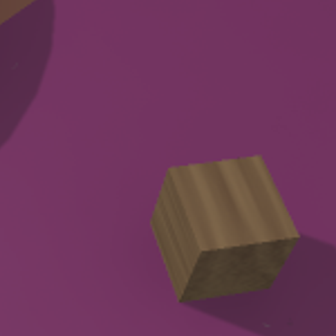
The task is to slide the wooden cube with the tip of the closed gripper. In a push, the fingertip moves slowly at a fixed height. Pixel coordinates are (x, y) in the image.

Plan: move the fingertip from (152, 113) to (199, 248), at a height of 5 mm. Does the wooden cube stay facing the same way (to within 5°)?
No
